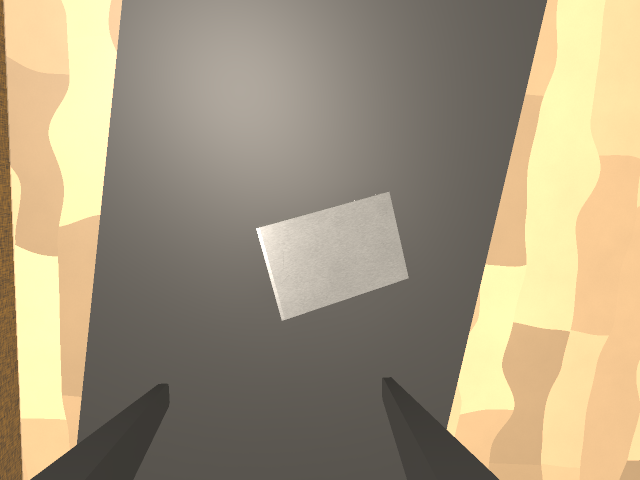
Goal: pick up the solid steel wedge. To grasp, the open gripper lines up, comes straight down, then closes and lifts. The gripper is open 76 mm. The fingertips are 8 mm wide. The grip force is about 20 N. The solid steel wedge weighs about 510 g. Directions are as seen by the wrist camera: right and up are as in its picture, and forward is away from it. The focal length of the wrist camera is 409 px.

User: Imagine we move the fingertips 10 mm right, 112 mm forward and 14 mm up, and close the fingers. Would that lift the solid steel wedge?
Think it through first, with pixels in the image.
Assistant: Open fingertips: (250, 304) and (370, 302)
Their height above the table: 14 mm
Way in: clear.
The fingers overlap it by 9 mm from their tips.
They meet a corner or a slope.
That's too steep for friction to hold.
Answer: No

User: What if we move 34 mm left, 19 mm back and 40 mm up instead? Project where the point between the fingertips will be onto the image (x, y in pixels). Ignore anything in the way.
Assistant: (160, 284)

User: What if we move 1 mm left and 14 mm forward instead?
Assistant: (278, 377)

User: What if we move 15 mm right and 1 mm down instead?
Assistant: (317, 392)

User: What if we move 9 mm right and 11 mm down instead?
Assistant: (302, 419)

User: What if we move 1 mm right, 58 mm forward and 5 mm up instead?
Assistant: (291, 337)

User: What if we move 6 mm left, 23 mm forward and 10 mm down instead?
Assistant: (268, 394)

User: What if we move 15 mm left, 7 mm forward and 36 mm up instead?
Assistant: (240, 286)
